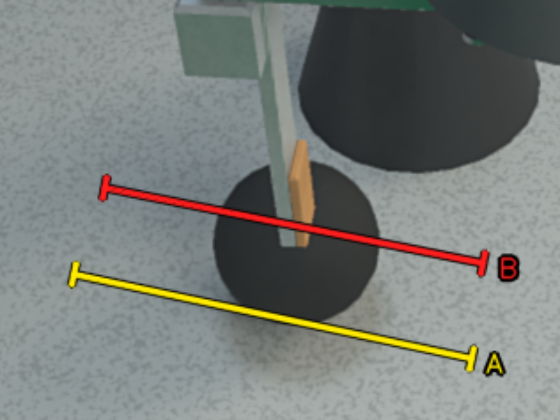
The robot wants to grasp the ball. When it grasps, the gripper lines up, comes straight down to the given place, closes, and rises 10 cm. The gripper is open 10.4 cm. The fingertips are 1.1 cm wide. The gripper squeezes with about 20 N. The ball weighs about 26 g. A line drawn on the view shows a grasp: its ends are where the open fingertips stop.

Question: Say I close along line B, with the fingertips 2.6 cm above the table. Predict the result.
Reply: It's held firmly, and lifts cleanly.
